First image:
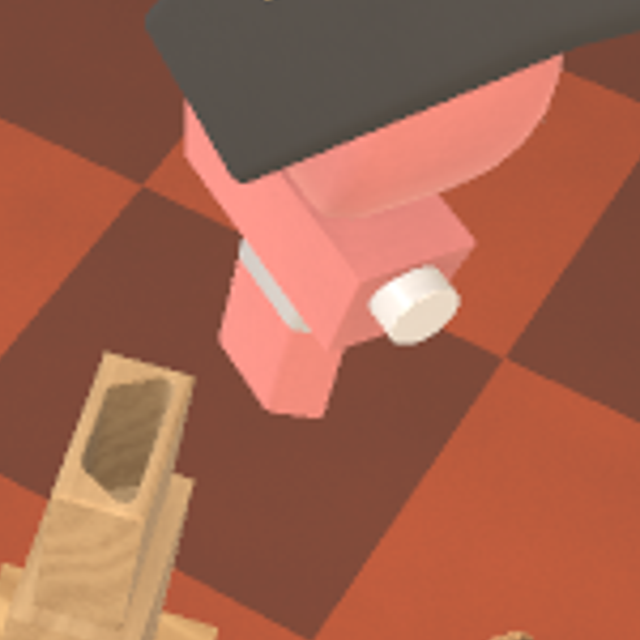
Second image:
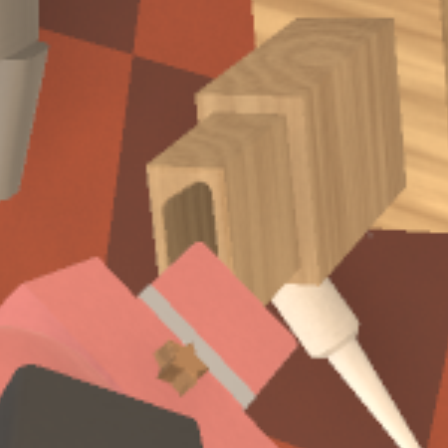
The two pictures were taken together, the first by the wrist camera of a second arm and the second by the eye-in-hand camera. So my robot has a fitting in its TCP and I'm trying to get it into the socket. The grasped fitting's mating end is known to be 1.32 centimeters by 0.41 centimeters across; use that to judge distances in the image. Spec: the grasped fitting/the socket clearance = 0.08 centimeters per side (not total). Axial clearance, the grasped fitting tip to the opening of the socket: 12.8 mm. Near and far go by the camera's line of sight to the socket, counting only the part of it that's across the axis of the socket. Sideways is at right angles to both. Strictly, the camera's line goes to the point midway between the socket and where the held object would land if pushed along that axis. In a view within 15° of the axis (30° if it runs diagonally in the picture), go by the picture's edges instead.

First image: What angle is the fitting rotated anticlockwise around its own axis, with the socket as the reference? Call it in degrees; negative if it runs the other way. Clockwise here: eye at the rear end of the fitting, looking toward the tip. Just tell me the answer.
43
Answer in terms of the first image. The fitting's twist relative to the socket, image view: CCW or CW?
CCW
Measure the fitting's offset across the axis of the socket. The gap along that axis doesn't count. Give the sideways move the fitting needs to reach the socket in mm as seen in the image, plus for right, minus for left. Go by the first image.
-10 mm
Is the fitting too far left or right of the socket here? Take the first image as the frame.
right
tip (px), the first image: (262, 369)
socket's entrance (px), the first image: (125, 432)
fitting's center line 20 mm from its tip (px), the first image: (305, 209)
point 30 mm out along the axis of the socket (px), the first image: (171, 206)
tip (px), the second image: (236, 302)
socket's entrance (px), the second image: (191, 250)
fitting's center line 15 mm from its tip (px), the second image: (170, 372)
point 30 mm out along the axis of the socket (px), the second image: (54, 379)
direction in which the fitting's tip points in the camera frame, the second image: [0.43, -0.26, 0.87]
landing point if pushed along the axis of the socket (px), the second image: (285, 251)
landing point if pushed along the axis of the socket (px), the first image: (238, 459)
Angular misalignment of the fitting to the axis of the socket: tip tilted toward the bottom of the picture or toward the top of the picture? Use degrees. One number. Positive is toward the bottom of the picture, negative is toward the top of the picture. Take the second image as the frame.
0
